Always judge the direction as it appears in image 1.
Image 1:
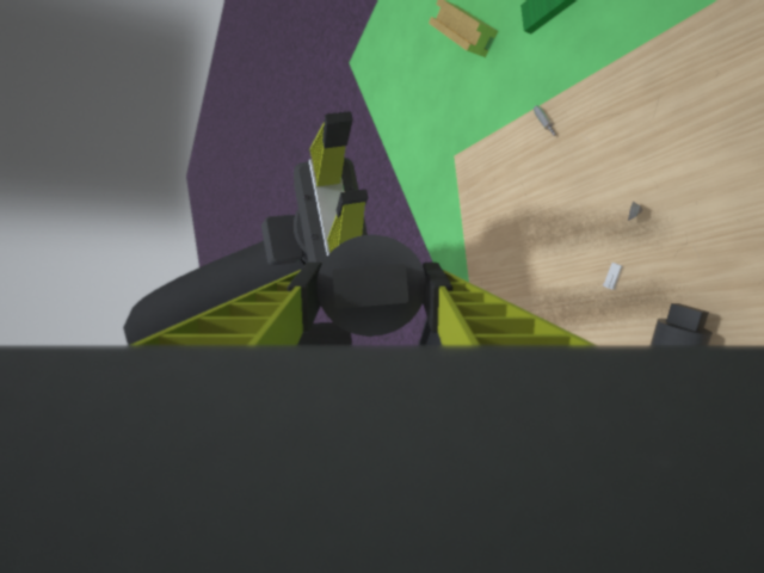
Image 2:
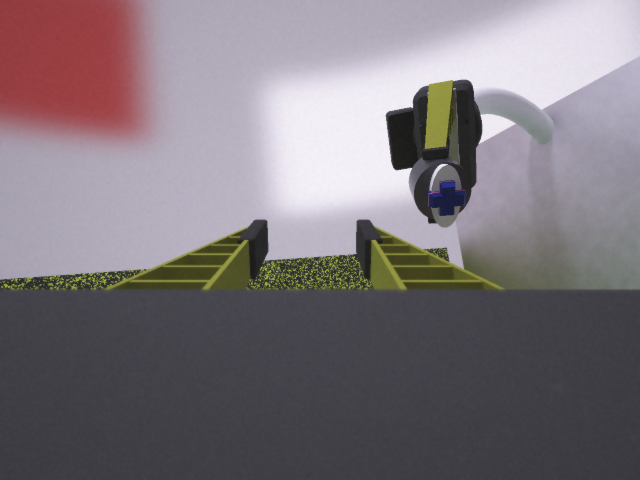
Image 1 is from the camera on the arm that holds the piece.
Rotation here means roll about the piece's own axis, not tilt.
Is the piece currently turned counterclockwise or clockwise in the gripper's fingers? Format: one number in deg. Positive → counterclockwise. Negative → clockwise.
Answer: 5
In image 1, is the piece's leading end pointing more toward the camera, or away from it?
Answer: away
